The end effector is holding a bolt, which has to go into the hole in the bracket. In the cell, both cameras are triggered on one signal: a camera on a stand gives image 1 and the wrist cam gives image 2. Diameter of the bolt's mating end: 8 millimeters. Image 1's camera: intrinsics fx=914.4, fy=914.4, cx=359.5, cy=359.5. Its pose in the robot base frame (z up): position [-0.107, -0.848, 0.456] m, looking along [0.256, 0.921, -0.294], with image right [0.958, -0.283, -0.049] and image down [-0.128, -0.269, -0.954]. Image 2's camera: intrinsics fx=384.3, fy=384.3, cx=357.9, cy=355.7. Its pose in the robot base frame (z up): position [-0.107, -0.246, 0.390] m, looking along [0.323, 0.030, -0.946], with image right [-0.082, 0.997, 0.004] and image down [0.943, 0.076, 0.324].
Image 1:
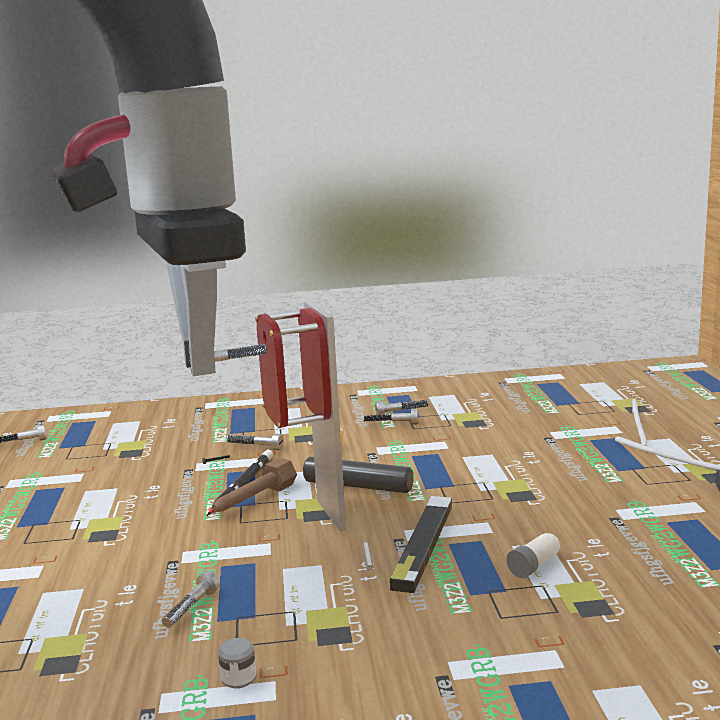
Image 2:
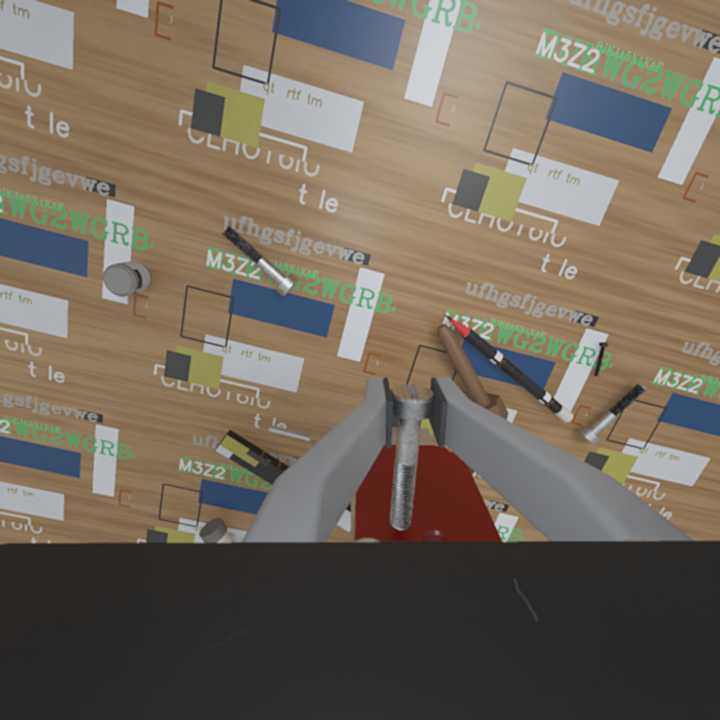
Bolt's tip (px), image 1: (265, 349)
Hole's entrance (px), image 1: (264, 337)
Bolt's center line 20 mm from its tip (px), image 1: (237, 353)
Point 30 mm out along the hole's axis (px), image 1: (224, 342)
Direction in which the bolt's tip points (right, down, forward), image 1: [0.95, -0.15, 0.29]
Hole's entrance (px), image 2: (436, 540)
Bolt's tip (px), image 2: (400, 522)
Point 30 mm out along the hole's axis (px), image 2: (443, 471)
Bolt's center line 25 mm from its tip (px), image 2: (405, 465)
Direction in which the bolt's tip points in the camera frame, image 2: [-0.04, 0.95, 0.32]
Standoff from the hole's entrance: 3.2 mm
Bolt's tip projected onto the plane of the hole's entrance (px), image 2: (399, 529)
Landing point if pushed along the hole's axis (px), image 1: (269, 348)
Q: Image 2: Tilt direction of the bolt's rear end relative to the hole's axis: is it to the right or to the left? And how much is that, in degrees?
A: 1 degree right
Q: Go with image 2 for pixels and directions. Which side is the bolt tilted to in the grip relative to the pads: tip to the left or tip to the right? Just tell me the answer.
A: Left
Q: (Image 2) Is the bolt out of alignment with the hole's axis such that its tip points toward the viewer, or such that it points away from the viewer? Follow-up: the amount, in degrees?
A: 1 degree toward
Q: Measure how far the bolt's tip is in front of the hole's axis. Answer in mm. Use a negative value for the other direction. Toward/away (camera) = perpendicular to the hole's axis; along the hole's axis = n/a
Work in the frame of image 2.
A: -2.4
